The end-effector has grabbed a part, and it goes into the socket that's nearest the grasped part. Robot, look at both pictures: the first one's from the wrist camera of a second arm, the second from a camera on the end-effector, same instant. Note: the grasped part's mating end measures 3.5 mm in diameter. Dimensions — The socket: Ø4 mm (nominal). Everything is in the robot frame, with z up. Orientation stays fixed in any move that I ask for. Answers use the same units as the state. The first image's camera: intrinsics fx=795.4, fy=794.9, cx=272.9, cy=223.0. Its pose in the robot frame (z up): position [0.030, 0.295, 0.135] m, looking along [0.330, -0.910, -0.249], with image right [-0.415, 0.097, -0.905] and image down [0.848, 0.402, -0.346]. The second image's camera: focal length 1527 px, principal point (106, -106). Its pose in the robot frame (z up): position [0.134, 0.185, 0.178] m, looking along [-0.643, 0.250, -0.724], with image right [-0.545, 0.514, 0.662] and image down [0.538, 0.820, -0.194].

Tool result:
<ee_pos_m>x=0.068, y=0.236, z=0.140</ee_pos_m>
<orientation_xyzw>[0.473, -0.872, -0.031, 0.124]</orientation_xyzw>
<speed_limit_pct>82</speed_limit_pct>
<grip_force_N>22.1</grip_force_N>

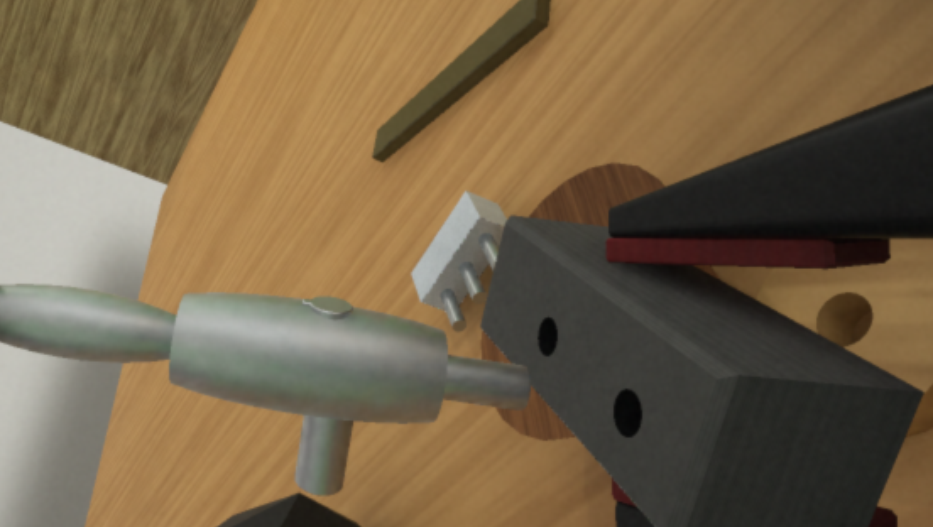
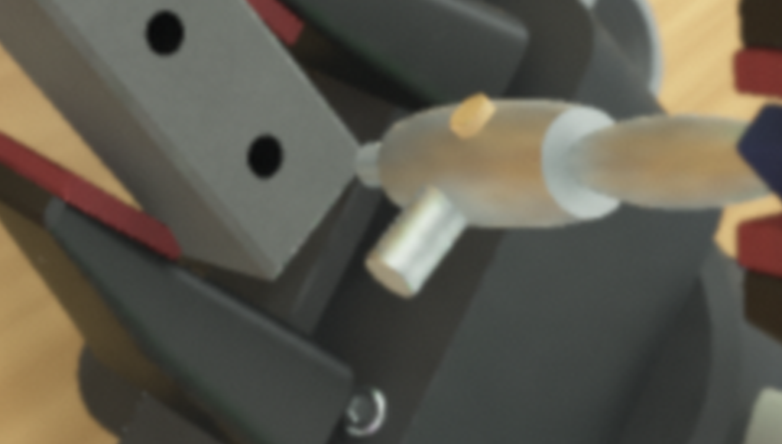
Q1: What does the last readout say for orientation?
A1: [0.473, -0.872, -0.031, 0.124]
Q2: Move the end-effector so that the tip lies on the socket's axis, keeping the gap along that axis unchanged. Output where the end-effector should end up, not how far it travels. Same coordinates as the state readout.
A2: x=0.071, y=0.234, z=0.139
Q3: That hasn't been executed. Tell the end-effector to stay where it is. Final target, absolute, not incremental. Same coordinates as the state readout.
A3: x=0.068, y=0.236, z=0.140
